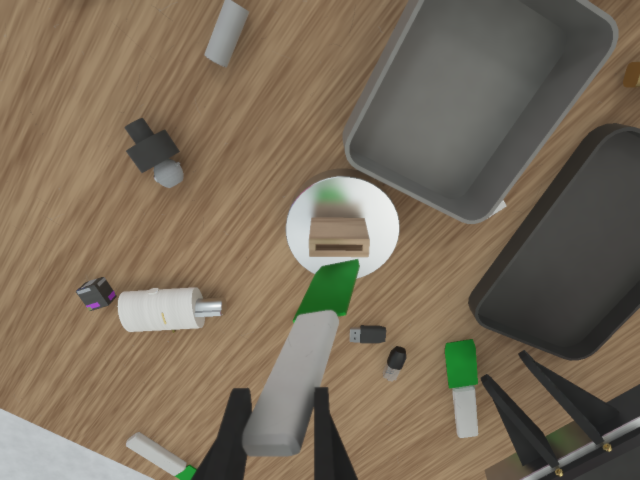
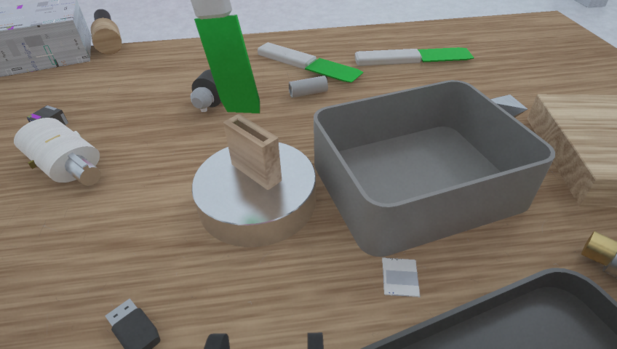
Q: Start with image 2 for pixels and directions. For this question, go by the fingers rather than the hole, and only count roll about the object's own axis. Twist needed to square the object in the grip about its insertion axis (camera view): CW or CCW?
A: CW
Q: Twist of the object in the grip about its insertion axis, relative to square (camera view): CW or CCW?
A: CCW
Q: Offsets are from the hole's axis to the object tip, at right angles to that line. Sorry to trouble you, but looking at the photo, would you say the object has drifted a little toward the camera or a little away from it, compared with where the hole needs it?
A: toward
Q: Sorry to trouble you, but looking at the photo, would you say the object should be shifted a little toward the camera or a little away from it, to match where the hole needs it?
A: away
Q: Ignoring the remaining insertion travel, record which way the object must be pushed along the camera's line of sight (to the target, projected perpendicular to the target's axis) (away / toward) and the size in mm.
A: Away, 2 mm
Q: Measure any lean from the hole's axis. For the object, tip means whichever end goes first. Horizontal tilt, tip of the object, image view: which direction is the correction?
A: Left
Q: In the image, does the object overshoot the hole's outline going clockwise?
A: No.
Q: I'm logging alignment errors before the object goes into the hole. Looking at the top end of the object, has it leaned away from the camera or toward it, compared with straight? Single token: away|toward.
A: away
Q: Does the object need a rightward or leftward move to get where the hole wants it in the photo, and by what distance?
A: Rightward, 2 mm
